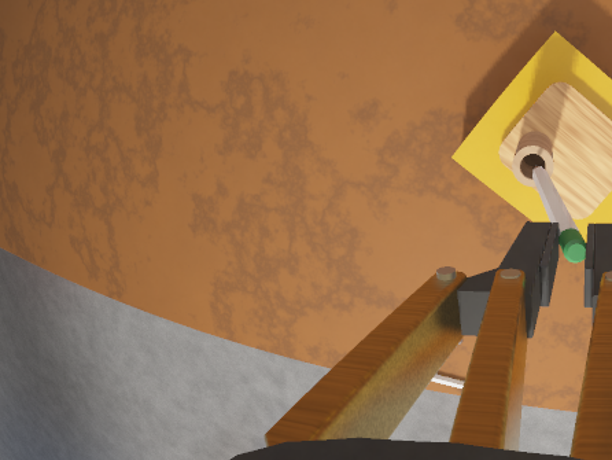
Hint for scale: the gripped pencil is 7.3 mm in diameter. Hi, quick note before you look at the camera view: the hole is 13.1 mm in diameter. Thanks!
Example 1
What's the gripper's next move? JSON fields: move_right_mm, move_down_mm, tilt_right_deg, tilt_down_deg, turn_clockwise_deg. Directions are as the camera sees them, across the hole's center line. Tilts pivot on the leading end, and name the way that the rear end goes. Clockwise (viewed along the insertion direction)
{"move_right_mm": -1.6, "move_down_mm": 0.7, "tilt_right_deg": -6, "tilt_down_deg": 0, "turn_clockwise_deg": 0}
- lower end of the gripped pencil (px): [535, 166]
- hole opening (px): [532, 166]
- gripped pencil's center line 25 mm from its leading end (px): [541, 177]
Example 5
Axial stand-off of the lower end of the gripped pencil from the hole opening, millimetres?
Unclear when looking along the axis: probably 0 to 13 mm. A side view would settle it.
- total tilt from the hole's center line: 7°
